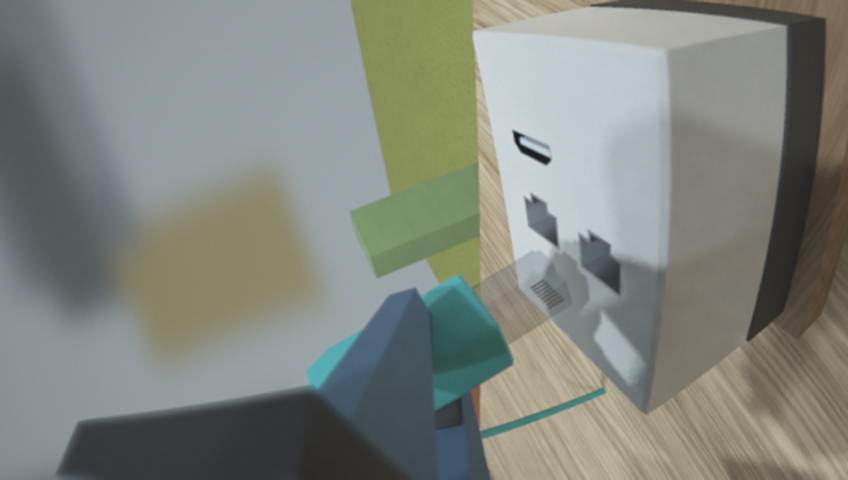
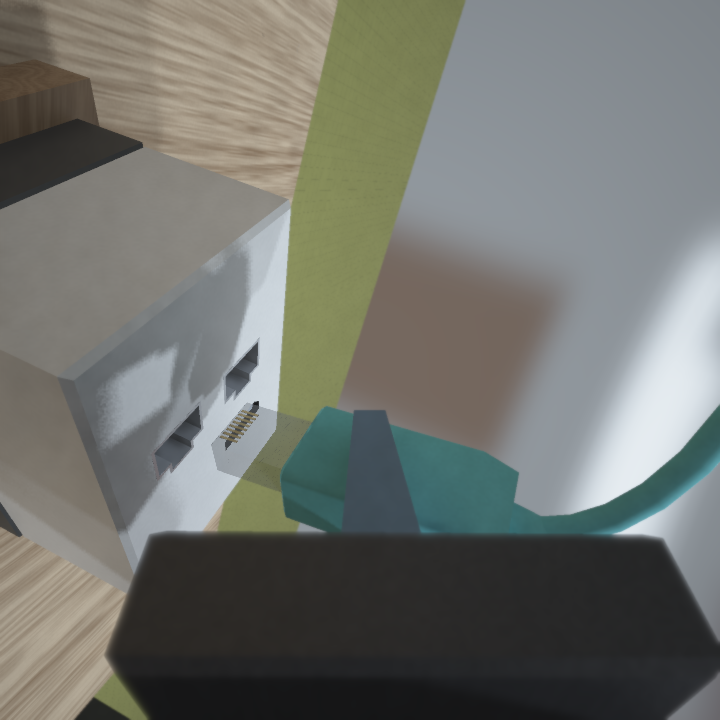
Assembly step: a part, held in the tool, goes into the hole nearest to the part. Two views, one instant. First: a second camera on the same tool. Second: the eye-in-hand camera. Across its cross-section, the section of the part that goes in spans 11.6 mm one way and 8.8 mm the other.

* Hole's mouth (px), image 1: (600, 265)
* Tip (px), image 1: (552, 276)
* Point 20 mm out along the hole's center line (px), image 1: (510, 309)
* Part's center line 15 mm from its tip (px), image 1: (486, 317)
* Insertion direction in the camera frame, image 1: [0.91, -0.37, 0.19]
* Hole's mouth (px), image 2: (179, 440)
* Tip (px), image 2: (231, 435)
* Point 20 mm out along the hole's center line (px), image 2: (275, 486)
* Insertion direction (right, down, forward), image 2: [-0.91, -0.38, 0.17]
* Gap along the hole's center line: 8 mm
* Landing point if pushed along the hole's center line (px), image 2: (194, 417)
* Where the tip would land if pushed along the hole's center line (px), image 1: (585, 260)
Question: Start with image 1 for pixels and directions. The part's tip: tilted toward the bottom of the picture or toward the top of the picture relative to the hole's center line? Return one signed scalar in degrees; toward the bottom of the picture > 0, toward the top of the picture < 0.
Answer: -6
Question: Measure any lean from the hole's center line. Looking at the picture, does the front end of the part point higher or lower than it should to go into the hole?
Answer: higher
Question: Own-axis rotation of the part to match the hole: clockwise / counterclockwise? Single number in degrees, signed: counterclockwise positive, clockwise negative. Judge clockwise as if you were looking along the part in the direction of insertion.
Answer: 3
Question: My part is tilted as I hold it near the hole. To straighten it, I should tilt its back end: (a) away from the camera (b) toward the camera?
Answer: b
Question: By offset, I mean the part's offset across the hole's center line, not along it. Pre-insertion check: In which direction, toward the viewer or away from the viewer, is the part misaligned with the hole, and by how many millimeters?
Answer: Away from the viewer, 4 mm
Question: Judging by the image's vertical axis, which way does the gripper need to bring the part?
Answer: Down
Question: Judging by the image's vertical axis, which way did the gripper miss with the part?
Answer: Up
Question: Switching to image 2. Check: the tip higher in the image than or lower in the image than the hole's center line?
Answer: Higher
